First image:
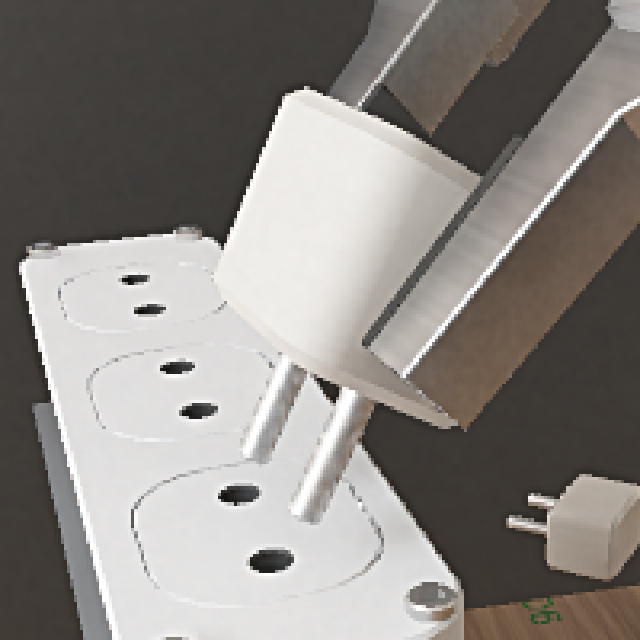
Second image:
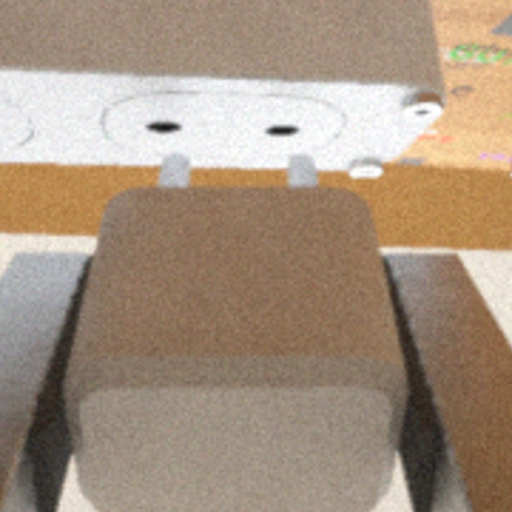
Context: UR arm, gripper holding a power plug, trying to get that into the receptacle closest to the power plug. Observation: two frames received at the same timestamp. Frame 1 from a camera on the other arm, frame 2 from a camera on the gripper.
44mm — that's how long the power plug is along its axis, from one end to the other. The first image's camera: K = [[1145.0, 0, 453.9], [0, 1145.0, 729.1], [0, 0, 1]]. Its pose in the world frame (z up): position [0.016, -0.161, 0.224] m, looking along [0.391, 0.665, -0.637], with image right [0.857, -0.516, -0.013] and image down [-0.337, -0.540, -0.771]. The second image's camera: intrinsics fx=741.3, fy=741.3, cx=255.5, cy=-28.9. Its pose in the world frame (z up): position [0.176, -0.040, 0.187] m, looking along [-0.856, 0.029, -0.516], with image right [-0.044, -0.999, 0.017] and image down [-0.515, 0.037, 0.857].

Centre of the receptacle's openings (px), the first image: (254, 525)
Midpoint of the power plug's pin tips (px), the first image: (276, 487)
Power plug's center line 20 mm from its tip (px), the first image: (340, 342)
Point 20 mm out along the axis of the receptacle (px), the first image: (234, 381)
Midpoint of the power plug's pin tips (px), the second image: (238, 161)
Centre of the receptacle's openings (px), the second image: (223, 129)
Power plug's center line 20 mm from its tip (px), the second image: (237, 267)
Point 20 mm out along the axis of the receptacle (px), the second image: (222, 261)
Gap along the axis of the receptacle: 6.1 mm
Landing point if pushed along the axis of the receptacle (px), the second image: (238, 122)
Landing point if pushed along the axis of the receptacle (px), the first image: (281, 528)
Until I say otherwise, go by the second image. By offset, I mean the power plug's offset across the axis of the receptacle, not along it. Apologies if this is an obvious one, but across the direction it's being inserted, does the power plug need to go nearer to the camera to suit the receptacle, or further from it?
further
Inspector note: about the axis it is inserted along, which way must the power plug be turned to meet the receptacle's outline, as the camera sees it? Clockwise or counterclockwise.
clockwise
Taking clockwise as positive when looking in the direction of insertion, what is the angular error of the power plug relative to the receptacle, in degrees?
-6°
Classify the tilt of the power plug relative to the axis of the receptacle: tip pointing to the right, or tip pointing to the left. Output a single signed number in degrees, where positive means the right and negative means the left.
1
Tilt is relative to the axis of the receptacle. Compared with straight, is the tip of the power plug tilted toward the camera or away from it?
The tip is tilted 32° away from the camera.
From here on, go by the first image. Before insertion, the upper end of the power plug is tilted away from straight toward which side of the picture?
Right
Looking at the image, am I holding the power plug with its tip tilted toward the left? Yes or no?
Yes
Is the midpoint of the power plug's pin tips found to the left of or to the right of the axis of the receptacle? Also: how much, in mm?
3.5 mm right
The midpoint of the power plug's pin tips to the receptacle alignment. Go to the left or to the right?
Left
